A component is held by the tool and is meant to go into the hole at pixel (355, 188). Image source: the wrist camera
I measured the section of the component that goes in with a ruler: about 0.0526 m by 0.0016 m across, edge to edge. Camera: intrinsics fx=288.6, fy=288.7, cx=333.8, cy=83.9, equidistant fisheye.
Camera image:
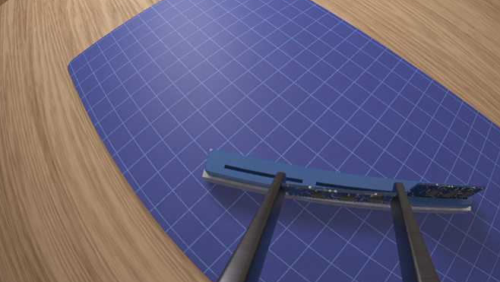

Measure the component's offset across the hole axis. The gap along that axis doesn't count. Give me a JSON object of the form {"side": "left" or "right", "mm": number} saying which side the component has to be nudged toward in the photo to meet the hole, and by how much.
{"side": "right", "mm": 18.0}
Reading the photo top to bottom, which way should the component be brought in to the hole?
Toward the top
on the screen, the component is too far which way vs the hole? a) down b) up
a
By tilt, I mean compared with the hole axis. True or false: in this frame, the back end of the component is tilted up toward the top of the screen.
False
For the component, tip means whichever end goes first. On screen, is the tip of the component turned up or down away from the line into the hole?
up
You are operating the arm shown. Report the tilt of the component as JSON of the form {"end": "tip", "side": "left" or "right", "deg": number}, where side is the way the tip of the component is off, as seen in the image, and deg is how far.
{"end": "tip", "side": "right", "deg": 8}
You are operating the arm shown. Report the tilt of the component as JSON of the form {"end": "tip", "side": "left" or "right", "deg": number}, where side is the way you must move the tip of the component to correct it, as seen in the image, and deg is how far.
{"end": "tip", "side": "left", "deg": 8}
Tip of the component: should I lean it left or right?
Left.
